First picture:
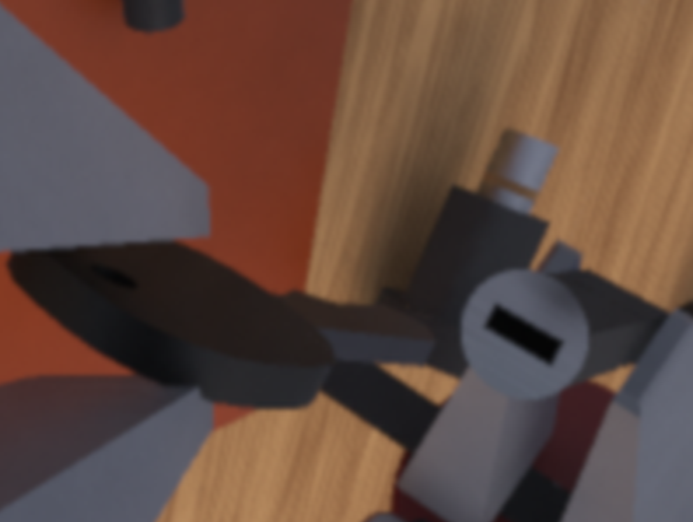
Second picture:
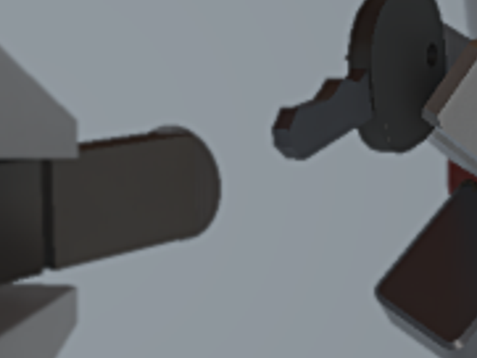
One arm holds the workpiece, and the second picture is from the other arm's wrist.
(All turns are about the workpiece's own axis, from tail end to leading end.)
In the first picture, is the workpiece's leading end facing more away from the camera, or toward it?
away
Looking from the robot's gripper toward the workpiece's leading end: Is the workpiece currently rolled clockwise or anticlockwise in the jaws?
clockwise
